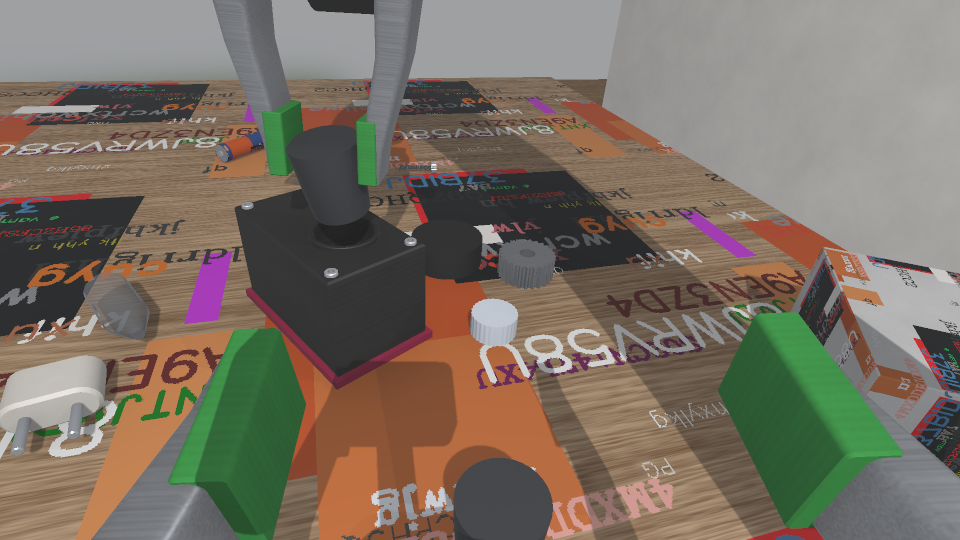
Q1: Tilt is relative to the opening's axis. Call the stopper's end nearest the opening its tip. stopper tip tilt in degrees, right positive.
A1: 9
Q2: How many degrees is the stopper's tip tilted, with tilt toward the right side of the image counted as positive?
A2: 9°
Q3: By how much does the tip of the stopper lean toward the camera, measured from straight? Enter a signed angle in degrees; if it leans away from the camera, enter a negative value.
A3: -6°
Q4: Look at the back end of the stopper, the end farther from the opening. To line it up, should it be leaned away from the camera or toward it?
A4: Away
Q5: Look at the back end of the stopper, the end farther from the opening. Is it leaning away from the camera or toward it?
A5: Toward it
